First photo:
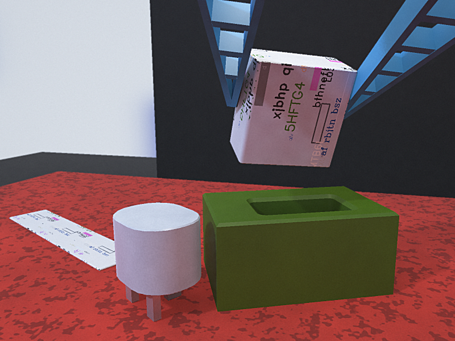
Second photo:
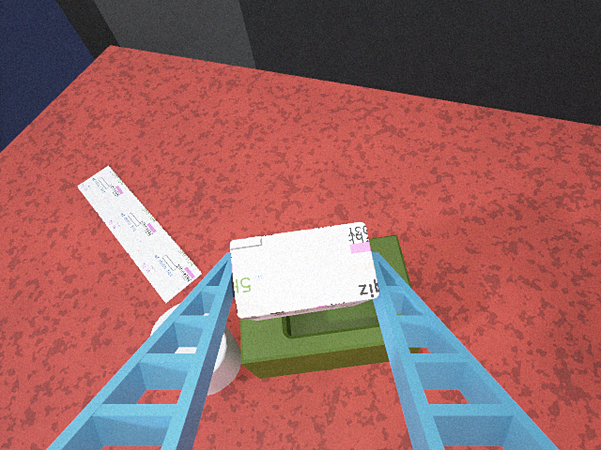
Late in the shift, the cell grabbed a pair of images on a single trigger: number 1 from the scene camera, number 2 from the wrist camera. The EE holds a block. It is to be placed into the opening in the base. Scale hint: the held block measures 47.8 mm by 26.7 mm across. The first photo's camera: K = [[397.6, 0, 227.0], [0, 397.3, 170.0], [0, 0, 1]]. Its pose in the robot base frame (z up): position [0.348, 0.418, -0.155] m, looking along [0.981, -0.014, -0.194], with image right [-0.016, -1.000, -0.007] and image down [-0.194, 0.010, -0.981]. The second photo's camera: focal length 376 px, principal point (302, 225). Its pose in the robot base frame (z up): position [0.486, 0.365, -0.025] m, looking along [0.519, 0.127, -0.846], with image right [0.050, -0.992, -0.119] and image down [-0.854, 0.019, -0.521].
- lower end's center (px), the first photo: (278, 153)
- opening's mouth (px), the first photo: (300, 203)
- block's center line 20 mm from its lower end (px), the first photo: (286, 117)
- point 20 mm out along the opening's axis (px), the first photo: (301, 167)
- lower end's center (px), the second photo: (301, 284)
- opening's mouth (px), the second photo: (331, 301)
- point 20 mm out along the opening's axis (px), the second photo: (329, 287)
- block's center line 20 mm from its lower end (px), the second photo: (302, 278)
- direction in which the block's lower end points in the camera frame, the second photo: [-0.02, 0.26, 0.97]
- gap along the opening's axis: 27.6 mm
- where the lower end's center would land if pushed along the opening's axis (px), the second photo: (308, 304)
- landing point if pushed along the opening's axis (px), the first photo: (277, 204)

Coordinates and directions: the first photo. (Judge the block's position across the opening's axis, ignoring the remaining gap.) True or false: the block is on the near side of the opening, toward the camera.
True

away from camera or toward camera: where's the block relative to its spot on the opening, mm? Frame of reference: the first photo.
toward camera, 3.7 mm

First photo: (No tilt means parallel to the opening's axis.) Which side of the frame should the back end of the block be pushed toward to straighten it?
Left

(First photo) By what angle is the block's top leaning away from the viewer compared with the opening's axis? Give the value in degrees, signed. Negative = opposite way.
-15

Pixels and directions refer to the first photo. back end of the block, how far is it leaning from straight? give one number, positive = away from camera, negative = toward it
-15°

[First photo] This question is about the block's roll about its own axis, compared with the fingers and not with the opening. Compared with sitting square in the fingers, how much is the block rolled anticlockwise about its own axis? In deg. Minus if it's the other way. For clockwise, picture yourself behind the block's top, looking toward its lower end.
9

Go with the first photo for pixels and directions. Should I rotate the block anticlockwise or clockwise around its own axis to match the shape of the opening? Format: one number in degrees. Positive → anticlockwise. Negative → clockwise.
-2

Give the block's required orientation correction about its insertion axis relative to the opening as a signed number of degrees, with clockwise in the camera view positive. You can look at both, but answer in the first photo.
2°

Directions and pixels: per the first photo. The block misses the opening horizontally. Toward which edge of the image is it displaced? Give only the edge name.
left
